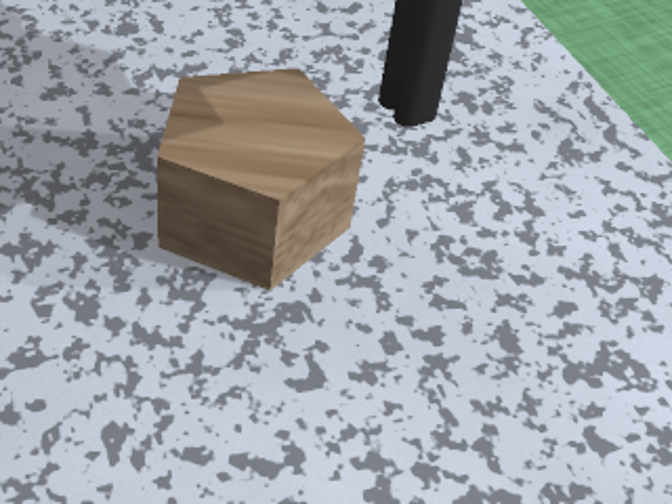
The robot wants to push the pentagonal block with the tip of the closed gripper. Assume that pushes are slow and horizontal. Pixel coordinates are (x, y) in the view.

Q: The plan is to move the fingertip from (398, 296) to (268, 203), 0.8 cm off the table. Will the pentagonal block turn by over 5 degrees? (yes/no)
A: no
